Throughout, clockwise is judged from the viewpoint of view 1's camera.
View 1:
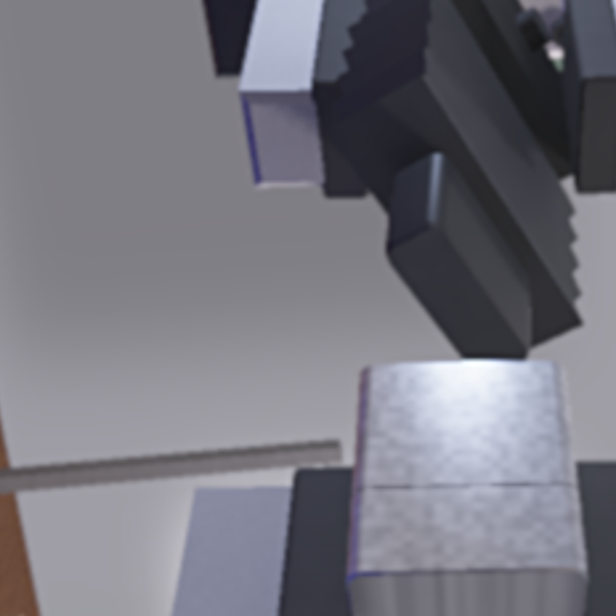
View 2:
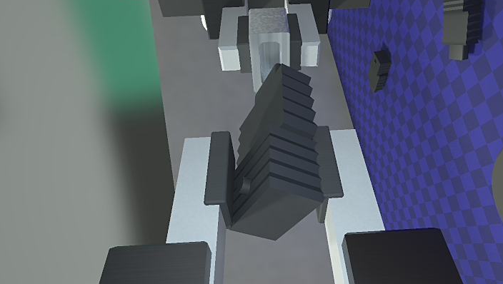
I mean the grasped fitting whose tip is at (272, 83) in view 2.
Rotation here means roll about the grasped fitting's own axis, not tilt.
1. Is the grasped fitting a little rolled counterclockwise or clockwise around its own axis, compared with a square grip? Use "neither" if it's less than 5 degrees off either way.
counterclockwise
